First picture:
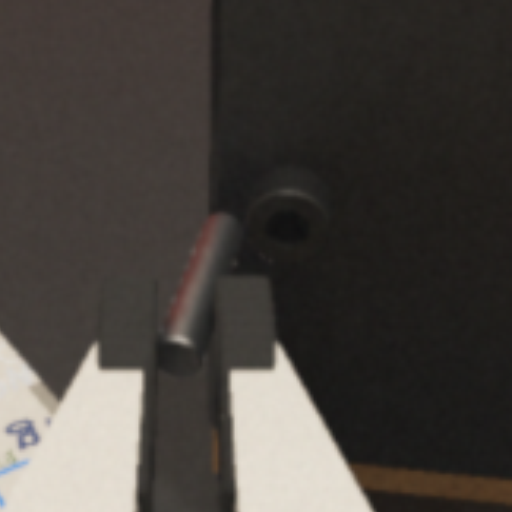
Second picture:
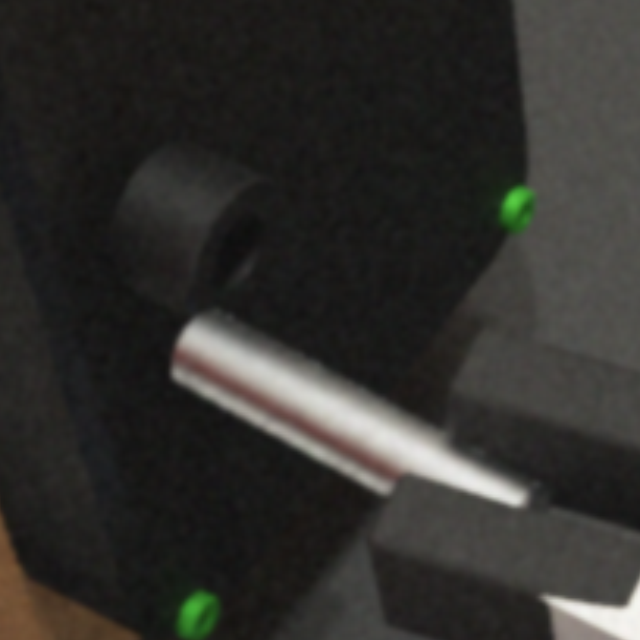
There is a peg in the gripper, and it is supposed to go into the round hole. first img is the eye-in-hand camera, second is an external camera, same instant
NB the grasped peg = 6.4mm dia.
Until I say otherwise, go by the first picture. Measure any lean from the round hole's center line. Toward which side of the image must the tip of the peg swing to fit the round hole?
Left
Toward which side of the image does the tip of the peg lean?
Right
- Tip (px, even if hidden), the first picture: (223, 231)
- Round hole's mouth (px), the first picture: (287, 229)
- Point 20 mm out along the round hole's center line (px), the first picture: (276, 303)
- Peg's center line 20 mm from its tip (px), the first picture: (196, 305)
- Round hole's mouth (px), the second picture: (238, 252)
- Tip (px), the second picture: (195, 344)
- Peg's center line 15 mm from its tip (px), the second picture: (347, 427)
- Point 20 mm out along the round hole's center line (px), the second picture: (448, 350)
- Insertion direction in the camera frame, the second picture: [-0.87, -0.40, 0.29]
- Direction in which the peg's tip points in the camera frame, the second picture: [-0.84, -0.44, 0.32]
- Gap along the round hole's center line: 2.5 mm
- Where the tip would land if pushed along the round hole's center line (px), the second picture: (169, 332)
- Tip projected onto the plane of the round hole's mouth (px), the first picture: (225, 222)
